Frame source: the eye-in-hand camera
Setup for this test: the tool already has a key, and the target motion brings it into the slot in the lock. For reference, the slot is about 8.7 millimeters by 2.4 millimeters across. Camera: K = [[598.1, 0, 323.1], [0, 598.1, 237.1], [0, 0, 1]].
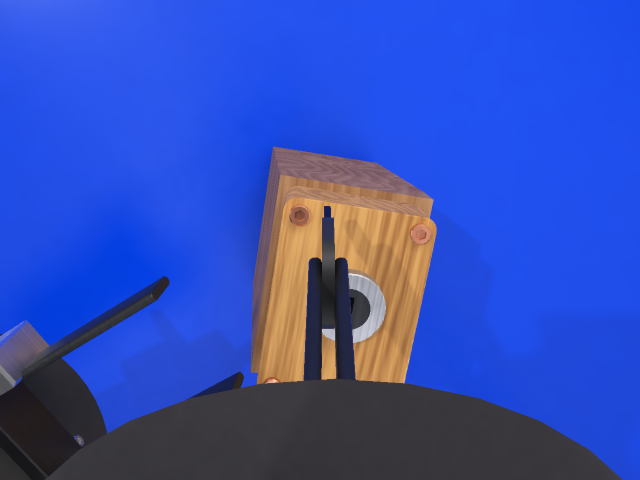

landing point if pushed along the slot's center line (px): [325, 207]
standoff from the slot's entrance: 11.0 mm
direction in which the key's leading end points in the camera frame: [0.00, -0.48, 0.88]
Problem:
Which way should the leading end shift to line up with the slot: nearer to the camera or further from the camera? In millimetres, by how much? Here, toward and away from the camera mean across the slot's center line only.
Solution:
35.0 mm further
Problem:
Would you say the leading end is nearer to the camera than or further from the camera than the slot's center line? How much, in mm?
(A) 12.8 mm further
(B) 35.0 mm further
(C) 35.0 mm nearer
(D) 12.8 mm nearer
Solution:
C
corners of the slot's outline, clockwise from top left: [347, 296], [354, 297], [350, 322], [343, 321]
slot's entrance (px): [348, 309]
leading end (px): [327, 213]
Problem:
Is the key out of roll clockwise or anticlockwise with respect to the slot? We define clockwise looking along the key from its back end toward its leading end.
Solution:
anticlockwise
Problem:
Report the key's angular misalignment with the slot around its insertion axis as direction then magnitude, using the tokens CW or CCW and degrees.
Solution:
CCW 10
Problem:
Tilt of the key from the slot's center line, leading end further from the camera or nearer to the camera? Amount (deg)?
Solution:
14 deg nearer
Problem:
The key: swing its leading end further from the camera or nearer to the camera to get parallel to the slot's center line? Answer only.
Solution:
further
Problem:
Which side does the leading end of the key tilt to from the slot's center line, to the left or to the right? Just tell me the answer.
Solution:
right
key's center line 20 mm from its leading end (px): [327, 246]
